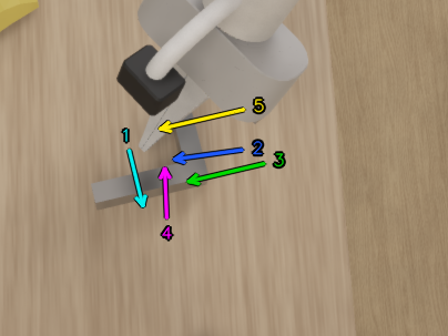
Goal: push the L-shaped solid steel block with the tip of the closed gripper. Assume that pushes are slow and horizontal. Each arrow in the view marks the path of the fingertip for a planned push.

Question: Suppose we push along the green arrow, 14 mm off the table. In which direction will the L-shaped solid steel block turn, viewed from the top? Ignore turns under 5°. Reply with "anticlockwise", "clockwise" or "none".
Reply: clockwise
